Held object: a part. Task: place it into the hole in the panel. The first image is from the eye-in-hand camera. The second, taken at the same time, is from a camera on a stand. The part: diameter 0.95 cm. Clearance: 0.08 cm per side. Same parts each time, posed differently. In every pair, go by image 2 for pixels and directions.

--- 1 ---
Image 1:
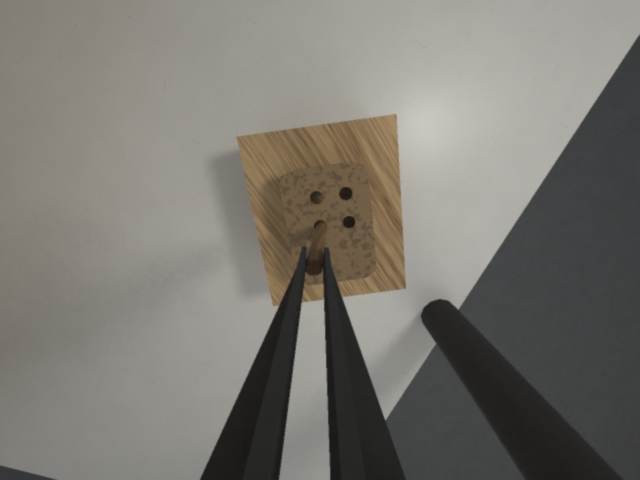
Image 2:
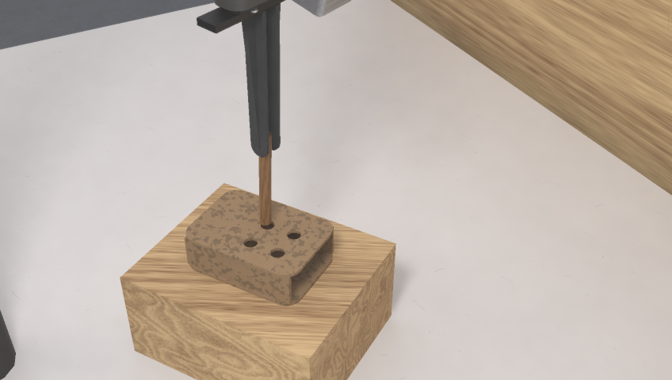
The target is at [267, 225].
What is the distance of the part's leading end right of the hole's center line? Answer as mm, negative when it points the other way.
-1.7
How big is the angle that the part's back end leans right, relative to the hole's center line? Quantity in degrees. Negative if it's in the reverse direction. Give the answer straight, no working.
+2
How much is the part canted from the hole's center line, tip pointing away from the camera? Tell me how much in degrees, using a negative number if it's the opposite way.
-2
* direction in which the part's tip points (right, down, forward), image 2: [-0.04, 0.82, 0.57]

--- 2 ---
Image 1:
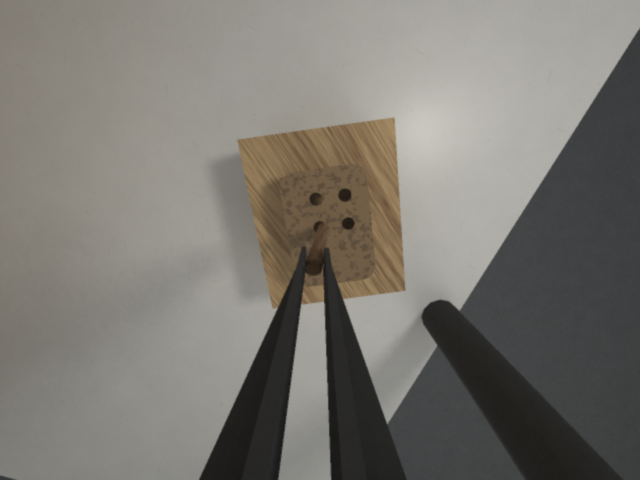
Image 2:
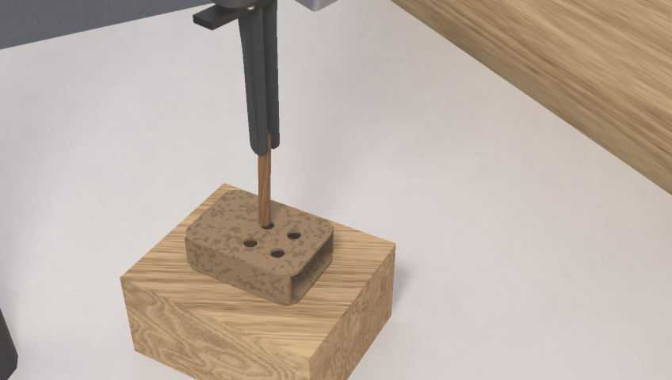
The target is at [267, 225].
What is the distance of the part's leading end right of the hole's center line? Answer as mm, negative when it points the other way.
-2.3
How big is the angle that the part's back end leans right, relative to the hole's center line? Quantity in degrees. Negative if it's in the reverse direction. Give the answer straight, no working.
+3
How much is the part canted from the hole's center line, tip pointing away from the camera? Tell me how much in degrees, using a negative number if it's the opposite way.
-5
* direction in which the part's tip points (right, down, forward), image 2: [-0.04, 0.84, 0.54]

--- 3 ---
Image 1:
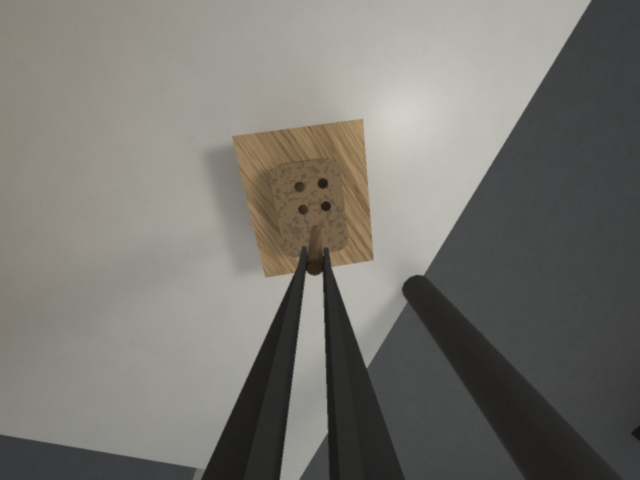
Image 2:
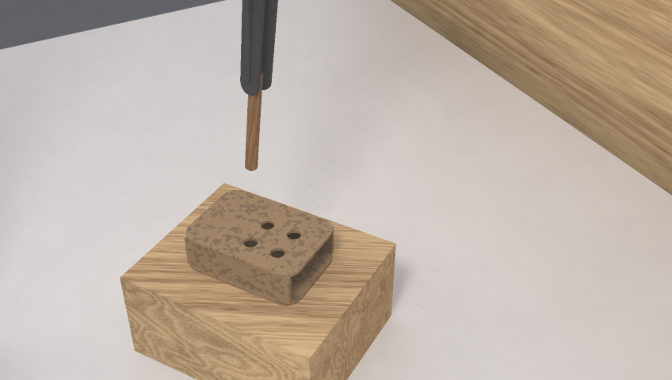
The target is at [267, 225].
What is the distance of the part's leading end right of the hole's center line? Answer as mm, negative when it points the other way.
-9.9
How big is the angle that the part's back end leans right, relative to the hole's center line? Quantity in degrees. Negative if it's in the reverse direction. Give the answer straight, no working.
+5
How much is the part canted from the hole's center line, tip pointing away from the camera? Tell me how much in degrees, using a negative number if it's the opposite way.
0
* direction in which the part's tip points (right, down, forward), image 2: [-0.10, 0.80, 0.59]

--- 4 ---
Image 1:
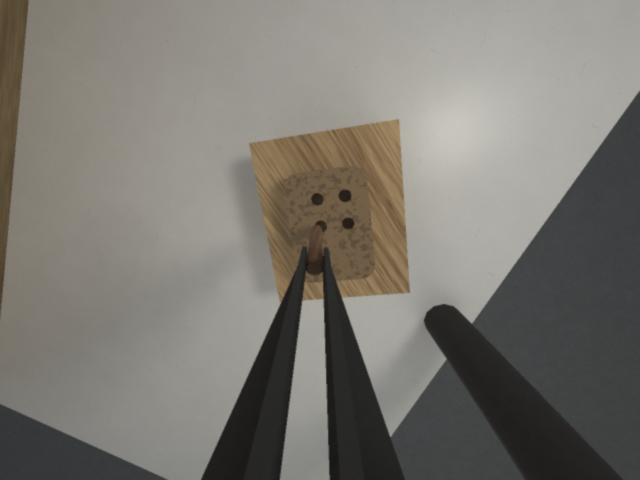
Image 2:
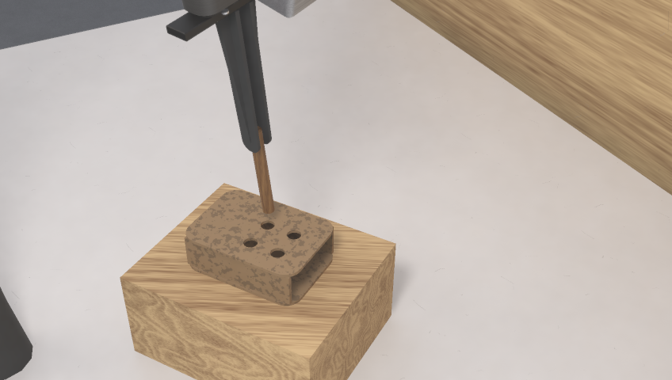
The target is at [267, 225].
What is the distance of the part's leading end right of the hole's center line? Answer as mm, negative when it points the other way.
+1.5
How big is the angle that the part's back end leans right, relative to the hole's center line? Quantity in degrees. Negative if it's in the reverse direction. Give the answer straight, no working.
-5
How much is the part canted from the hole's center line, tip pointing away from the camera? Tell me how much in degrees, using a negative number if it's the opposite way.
+5
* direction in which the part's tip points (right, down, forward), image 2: [0.07, 0.73, 0.68]
